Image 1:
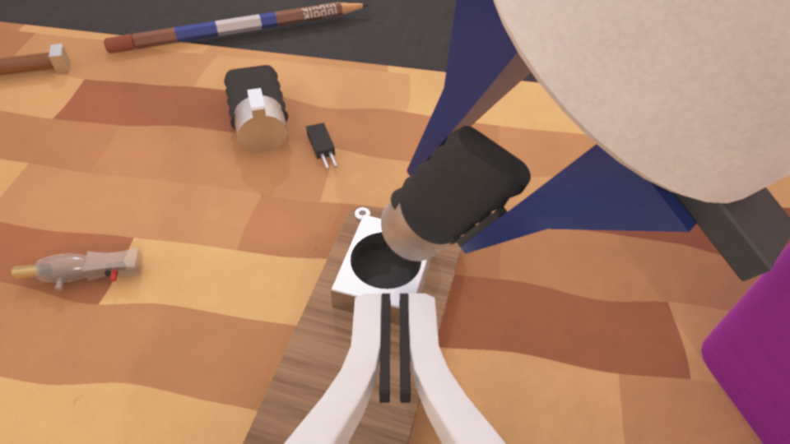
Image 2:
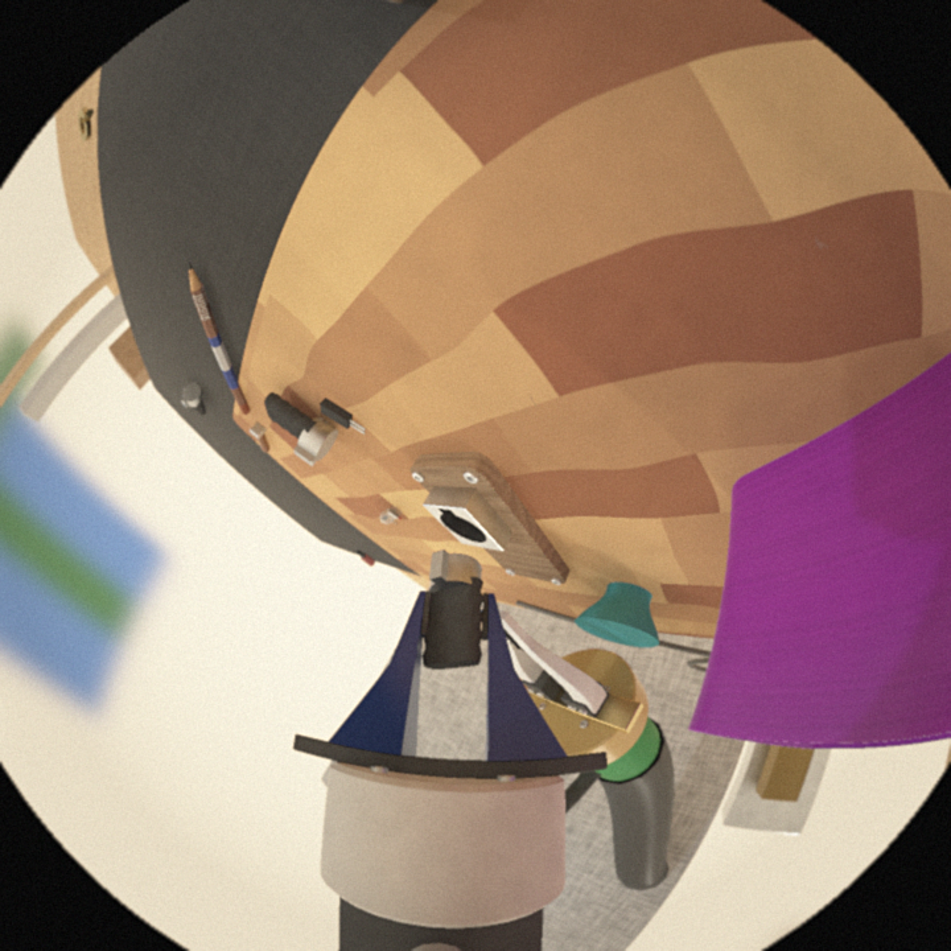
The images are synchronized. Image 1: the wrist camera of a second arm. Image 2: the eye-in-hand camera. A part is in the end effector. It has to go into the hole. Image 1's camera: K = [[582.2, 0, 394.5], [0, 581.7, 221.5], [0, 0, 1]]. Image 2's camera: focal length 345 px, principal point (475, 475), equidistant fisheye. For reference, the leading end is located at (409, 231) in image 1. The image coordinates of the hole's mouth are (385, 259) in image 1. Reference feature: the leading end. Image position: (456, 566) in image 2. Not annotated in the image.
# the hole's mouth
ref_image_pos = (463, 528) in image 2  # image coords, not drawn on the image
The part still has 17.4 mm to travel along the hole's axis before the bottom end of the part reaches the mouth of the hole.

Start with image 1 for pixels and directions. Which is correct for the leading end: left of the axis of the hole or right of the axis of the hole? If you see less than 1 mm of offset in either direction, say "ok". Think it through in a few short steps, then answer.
Leading end at (409, 231), hole at (385, 259)
Gap along the axis ≈ 17.4 mm
Pushed straight in, it lands at (406, 265)
Its miss has a component of 20.9 px right
Scale that way ≈ 3.09 px/mm
Offset = 20.9 / 3.09 = 6.8 mm
Answer: Right
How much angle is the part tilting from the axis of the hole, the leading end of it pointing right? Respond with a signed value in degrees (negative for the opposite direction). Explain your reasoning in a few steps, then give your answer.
Leading end at (409, 231)
30 mm back along its center line: (466, 180)
If it were straight, that would be at (415, 157)
The difference has a component of 52.8 px right
At about 3.84 px/mm, that's 52.8 / 3.84 = 13.8 mm
Its rear end leans asin(13.8 / 30) = 27° that way, so its leading end points left
Answer: -27
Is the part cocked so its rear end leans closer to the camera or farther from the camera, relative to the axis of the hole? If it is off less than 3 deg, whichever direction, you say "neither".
Closer
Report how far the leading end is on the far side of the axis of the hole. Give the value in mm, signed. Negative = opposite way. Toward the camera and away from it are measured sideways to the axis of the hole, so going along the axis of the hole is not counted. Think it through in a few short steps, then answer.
Image 1: leading end at (409, 231), hole at (385, 259)
Image 2: leading end at (456, 566), hole at (463, 528)
Let g be the gap along the axis, d the offset away from image 1's camera, and s the offset to the right in image 1
s ≈ 6.8 mm
In image 1 it looks 8.6 mm out along the axis: 0.6 g + 0.8 d - 0.02 s = 8.6
In image 2 it looks 14.8 mm out along the axis: 0.94 g - 0.16 d - 0.29 s = 14.8
Solving: g = 17.5 mm, d = -2.2 mm
Answer: -2.2
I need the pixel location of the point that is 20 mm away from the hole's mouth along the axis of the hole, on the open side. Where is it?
(387, 219)
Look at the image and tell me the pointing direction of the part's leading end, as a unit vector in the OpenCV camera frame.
[-0.48, 0.45, 0.75]
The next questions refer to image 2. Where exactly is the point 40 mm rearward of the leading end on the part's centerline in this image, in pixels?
(451, 659)
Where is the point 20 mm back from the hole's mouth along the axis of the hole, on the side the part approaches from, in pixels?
(441, 567)
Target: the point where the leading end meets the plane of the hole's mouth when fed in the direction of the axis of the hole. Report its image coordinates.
(475, 531)
